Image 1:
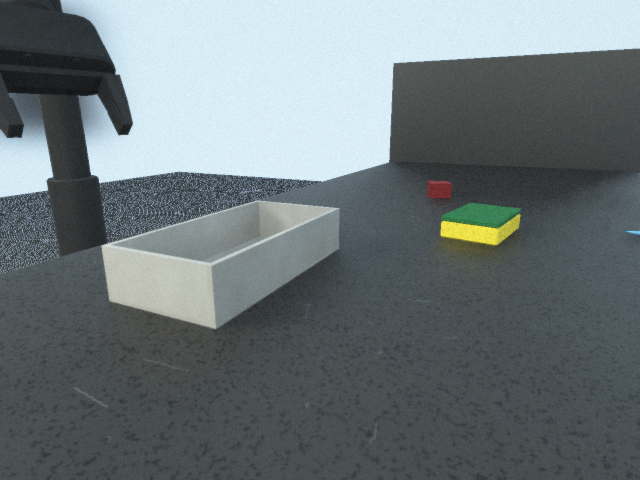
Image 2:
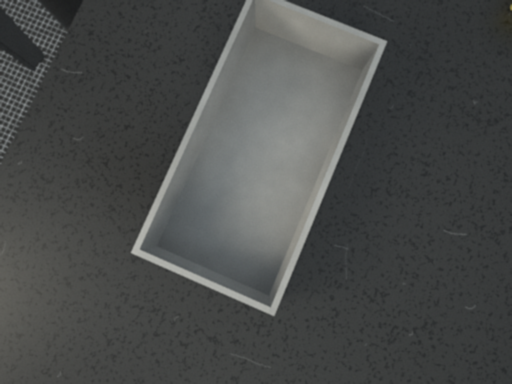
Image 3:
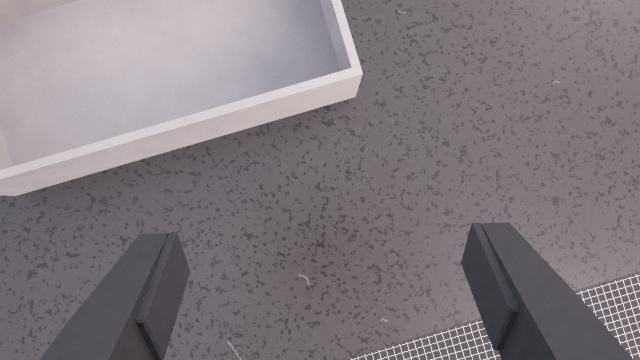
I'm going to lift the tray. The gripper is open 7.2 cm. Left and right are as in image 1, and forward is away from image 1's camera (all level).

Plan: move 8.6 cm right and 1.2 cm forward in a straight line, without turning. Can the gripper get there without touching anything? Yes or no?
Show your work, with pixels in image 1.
Path of the gripper's tip: [75, 130] to [188, 130]
Height above the table: 12.0 cm to 12.0 cm
Nothing is in the way.
Answer: Yes
